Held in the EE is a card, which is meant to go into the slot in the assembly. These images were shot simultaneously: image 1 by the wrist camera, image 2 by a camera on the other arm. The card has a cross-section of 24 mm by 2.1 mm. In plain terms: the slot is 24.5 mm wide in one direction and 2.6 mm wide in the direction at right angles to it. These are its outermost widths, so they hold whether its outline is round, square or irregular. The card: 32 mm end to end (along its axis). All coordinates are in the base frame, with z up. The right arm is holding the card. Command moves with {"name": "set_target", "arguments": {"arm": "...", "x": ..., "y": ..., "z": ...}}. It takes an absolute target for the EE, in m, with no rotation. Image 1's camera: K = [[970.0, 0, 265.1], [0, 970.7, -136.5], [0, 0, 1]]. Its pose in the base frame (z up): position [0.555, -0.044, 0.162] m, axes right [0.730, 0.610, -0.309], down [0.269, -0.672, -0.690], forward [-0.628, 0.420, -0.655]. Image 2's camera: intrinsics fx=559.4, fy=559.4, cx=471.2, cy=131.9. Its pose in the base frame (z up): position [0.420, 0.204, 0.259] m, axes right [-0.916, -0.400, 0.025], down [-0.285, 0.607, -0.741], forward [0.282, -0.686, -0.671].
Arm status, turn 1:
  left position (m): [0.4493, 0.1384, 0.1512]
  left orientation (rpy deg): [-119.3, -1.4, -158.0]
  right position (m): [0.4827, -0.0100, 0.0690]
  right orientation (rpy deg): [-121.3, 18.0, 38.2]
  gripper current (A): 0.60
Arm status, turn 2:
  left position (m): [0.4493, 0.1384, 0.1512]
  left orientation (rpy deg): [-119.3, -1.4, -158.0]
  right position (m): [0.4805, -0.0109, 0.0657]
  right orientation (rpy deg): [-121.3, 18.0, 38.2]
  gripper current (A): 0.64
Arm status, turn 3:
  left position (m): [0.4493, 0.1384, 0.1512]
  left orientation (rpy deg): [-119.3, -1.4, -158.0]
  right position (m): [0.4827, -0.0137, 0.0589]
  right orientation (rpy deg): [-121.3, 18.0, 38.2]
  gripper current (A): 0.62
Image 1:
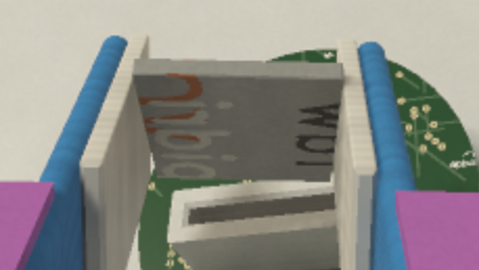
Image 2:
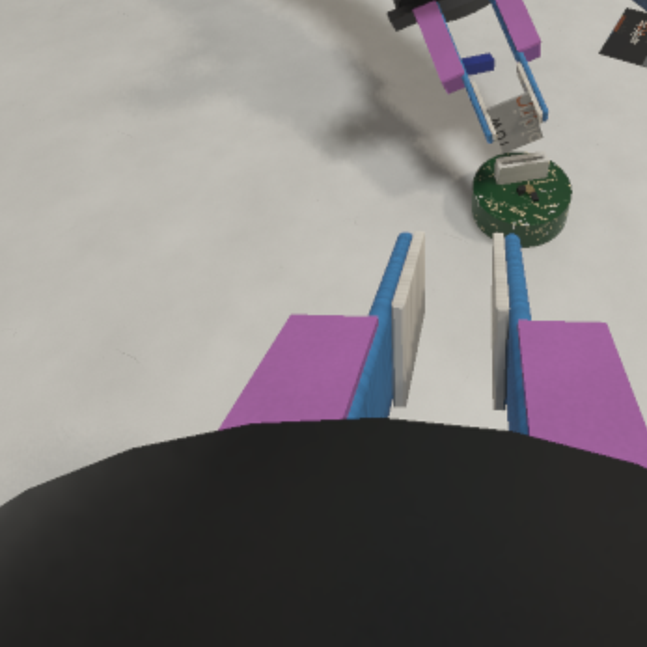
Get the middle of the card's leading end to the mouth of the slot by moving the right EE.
{"name": "set_target", "arguments": {"arm": "right", "x": 0.4818, "y": -0.0137, "z": 0.0478}}
